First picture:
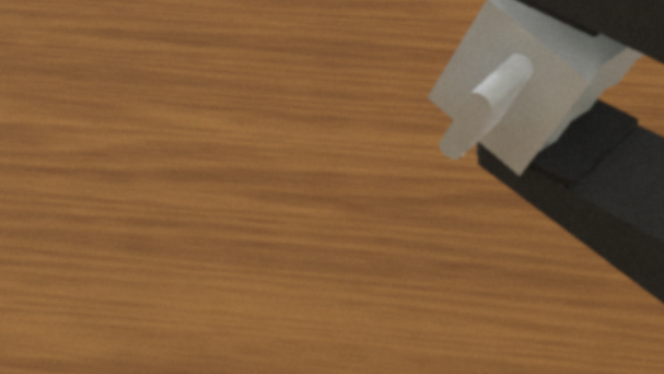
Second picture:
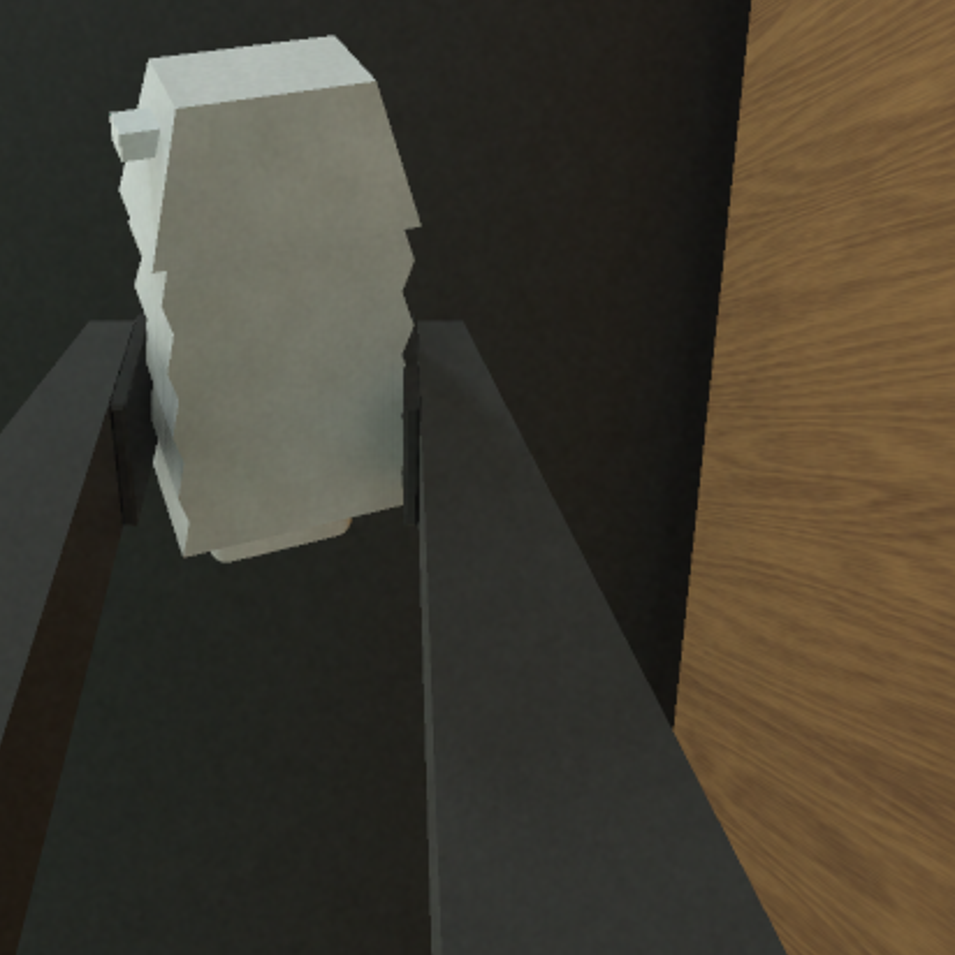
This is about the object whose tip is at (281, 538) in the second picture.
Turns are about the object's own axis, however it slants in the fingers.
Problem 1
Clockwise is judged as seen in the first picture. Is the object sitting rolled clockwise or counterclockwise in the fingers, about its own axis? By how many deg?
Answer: Clockwise, 20°
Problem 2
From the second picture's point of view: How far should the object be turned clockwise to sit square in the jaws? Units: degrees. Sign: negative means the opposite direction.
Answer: 20
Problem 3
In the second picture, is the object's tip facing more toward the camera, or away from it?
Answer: Away
